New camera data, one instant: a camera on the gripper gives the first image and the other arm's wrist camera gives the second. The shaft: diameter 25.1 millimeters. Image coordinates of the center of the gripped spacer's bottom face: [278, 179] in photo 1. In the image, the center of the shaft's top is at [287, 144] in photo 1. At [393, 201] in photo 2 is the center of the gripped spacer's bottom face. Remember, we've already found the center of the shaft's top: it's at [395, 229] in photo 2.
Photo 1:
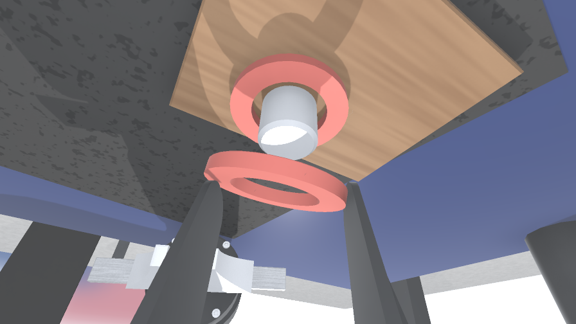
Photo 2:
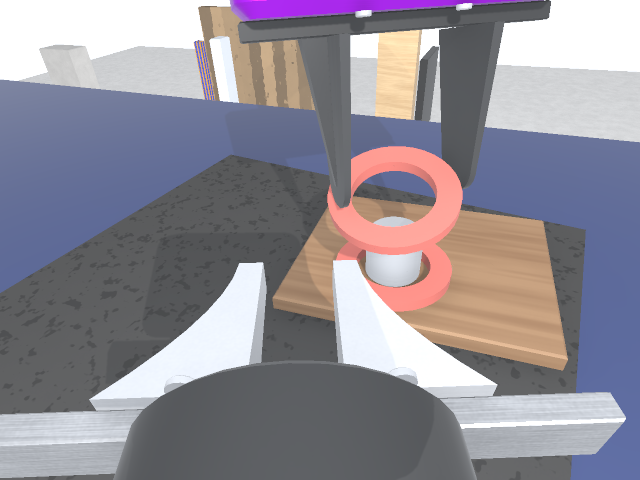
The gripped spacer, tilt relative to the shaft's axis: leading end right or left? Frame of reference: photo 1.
Right
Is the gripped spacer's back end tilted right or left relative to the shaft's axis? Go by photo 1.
Left
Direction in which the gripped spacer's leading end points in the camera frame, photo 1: [0.21, -0.92, 0.33]
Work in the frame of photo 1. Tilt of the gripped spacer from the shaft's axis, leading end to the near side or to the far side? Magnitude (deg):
Near side, 18 deg
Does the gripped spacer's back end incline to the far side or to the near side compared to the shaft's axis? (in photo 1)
Far side
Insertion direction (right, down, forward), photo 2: [0.03, 0.81, 0.59]
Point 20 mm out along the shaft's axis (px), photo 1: [285, 185]
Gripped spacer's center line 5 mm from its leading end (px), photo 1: [274, 192]
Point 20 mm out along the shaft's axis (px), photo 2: [399, 189]
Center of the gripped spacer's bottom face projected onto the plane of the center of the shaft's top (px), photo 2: [390, 233]
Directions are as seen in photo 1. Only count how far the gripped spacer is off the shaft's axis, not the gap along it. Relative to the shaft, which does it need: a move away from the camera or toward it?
toward
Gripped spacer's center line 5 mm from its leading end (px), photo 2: [393, 193]
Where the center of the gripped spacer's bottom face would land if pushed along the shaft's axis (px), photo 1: [280, 147]
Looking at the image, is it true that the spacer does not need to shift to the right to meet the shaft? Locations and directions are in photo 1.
No
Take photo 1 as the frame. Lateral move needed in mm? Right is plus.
3.0 mm
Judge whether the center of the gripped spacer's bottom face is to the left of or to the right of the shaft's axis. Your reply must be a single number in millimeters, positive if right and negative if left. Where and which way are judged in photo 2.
-2.0
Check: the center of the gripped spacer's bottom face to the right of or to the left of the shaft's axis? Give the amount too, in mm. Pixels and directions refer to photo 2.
Left, 2.0 mm
